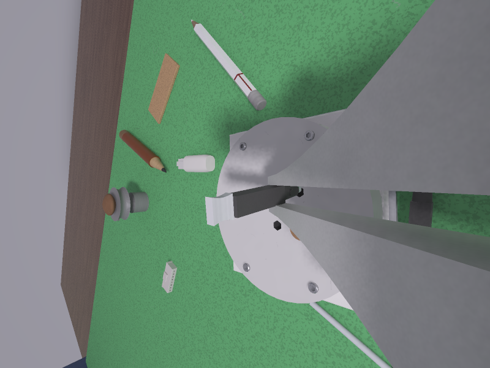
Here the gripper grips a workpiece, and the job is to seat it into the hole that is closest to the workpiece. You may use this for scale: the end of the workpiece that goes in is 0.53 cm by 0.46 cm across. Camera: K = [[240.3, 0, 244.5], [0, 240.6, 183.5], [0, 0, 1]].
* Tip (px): (298, 188)
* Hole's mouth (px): (299, 191)
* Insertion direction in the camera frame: [0.68, -0.03, 0.73]
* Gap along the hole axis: 8 mm
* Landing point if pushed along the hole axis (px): (305, 187)
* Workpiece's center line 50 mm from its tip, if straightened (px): (234, 193)
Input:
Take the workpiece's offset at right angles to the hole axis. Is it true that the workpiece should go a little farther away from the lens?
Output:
Yes
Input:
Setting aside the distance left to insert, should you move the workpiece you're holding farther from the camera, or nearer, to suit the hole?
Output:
Farther
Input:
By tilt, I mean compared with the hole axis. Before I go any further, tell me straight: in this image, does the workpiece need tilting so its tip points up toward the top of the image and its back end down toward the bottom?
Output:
No
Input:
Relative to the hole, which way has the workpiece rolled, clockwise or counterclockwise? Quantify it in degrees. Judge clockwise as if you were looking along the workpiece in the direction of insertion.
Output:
Unclear from this view: probably between 19° clockwise and 11° counterclockwise. A closer look or another angle would help.
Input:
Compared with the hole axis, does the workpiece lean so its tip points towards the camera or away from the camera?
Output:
Towards
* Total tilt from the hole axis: 6°
